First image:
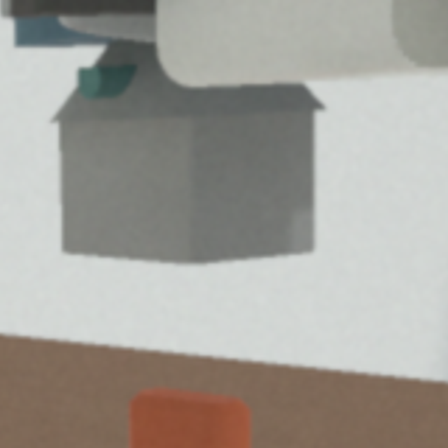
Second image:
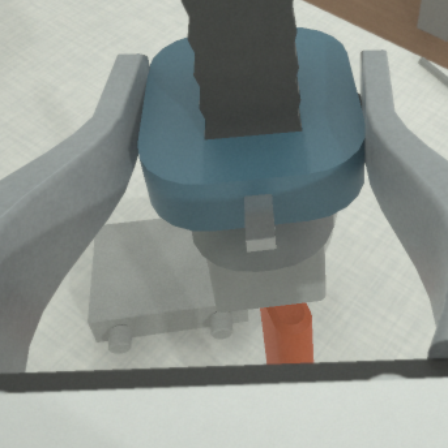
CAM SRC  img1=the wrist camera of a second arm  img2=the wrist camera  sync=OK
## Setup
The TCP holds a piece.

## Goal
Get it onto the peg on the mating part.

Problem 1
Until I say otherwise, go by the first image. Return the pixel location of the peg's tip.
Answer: (189, 395)

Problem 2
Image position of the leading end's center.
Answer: (183, 253)

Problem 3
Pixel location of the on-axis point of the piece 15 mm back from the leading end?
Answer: (182, 134)

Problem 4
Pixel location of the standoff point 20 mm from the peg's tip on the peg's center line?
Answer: (190, 245)

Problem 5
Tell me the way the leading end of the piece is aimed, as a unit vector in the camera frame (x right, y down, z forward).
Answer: [0.05, 0.97, 0.22]

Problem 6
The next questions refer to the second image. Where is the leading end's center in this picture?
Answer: (267, 244)

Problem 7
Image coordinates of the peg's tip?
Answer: (283, 296)

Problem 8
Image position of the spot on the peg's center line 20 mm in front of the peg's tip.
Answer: (278, 235)

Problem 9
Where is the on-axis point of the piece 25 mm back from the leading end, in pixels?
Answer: (257, 148)

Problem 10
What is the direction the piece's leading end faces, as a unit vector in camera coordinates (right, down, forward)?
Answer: [-0.01, 0.78, 0.62]

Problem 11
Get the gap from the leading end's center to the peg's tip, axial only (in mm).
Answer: 19.2

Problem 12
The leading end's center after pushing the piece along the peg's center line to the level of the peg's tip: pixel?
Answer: (273, 303)

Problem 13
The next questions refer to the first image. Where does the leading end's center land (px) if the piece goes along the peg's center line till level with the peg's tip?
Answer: (182, 399)

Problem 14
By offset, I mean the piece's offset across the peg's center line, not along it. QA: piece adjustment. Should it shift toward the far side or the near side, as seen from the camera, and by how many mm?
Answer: Far side, 2.5 mm

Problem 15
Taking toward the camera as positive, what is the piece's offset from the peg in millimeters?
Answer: 2.5 mm

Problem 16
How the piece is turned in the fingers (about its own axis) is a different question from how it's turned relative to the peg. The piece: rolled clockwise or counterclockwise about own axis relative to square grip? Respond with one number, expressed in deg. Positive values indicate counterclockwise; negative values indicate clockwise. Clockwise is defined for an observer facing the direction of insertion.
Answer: 6

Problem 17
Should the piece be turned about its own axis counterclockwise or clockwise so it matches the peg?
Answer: Counterclockwise

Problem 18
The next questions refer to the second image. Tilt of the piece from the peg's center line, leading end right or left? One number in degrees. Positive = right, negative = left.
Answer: 0

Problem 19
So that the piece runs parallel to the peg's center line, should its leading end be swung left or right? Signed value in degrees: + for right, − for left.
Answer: 0

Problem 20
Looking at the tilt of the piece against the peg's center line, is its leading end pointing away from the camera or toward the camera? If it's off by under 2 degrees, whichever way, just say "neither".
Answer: neither

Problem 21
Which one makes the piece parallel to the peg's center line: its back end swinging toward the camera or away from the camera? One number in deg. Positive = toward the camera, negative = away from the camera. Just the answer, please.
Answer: 1
